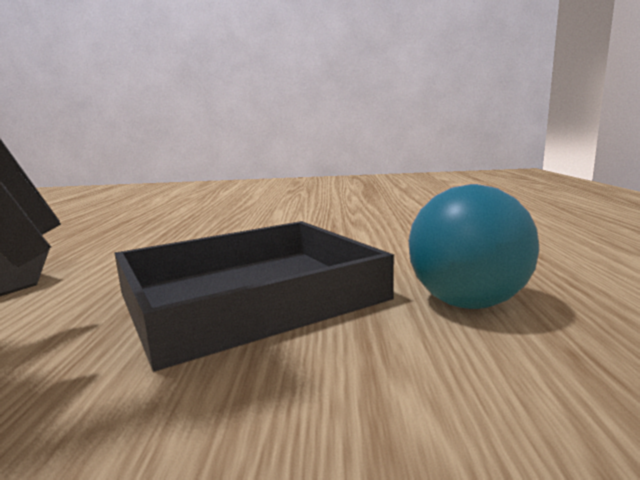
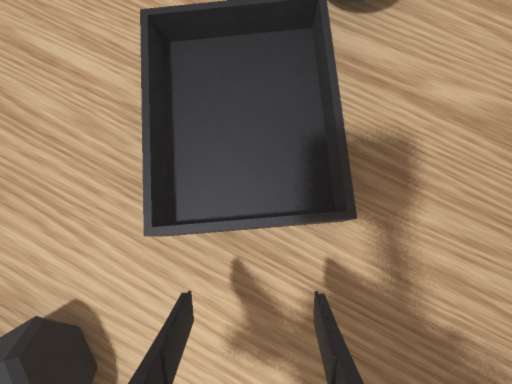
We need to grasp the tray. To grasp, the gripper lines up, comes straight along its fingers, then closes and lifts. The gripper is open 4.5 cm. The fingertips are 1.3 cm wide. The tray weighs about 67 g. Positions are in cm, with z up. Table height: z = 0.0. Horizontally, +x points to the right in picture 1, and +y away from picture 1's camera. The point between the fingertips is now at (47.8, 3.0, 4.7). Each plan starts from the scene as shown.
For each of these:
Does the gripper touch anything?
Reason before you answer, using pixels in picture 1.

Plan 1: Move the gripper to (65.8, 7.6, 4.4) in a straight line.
Path of the gripper's tip: (42, 243) to (435, 211)
Height above the table: 4.7 cm to 4.4 cm
After 15.9 cm, a finger hits the ball at (426, 216).
Answer: Yes.

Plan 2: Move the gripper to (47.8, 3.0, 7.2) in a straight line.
Path of the gripper's tip: (42, 243) to (29, 185)
Height above the table: 4.7 cm to 7.2 cm
Nothing is in the way.
Answer: No.
